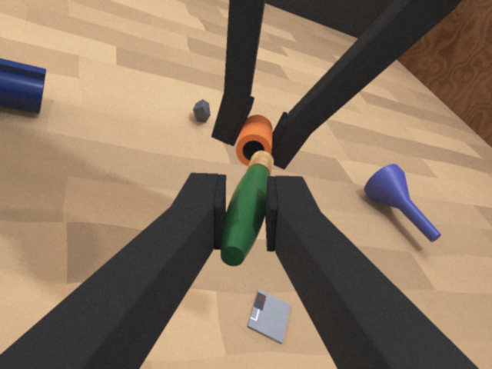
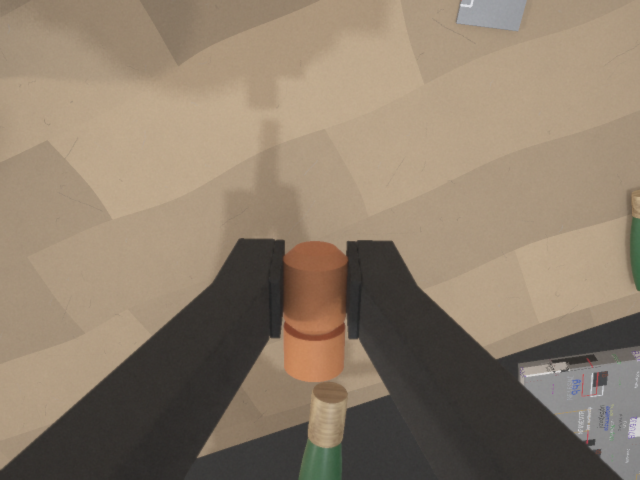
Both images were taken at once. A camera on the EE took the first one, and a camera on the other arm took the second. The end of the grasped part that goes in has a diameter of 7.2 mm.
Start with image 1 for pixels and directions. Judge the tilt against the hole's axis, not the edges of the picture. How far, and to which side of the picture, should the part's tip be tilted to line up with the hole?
4.4° to the left

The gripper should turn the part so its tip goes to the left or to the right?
So the tip goes to the left.

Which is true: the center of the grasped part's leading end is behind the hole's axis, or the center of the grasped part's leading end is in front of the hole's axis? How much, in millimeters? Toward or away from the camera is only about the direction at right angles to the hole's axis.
behind, 0.6 mm
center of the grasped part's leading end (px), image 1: (262, 161)
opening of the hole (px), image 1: (253, 151)
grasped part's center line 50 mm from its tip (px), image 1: (234, 251)
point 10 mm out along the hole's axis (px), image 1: (251, 162)
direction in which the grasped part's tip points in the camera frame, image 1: [0.15, -0.43, 0.89]
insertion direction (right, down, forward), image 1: [0.08, -0.43, 0.90]
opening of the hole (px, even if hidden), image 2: (313, 364)
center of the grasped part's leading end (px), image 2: (330, 392)
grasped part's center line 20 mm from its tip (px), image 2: (321, 471)
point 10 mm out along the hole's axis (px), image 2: (313, 407)
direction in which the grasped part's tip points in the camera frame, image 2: [0.09, -0.93, -0.37]
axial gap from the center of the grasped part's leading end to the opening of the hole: 6.0 mm
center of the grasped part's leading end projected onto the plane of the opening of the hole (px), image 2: (330, 365)
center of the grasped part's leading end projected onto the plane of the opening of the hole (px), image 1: (263, 154)

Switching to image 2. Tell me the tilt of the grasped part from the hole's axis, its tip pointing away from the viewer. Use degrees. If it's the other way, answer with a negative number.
-1.6
